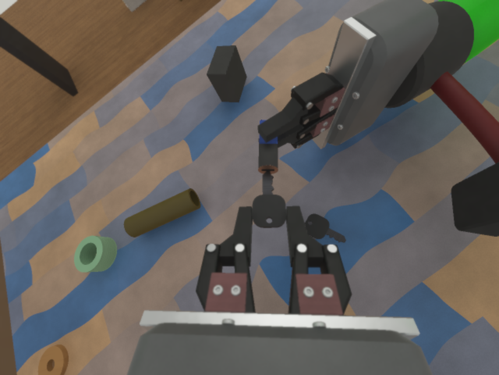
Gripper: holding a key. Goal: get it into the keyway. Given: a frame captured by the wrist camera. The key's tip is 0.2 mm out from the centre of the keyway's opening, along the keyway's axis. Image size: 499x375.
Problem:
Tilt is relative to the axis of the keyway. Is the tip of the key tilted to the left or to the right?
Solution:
The tip is tilted to the left.
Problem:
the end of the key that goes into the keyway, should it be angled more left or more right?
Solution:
right
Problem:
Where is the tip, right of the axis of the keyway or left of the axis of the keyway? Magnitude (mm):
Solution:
right, 0.1 mm
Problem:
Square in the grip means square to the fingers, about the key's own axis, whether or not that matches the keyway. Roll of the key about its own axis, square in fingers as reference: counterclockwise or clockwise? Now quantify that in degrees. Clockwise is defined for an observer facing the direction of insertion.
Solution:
Unclear from this view: somewhere between 28 degrees clockwise and 12 degrees counterclockwise. I'd look again from closer, or from another side.
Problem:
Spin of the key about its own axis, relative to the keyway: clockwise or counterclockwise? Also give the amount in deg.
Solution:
Unclear from this view: somewhere between 10 degrees clockwise and 31 degrees counterclockwise. A closer look or another angle would help.
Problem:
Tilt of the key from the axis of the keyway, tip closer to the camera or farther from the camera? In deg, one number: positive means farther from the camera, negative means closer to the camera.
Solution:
+2
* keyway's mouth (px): (268, 170)
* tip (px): (268, 171)
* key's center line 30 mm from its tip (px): (269, 212)
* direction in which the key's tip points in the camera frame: [0.02, -0.91, 0.40]
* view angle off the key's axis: 62 degrees
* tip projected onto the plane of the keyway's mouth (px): (268, 171)
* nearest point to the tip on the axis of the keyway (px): (268, 170)
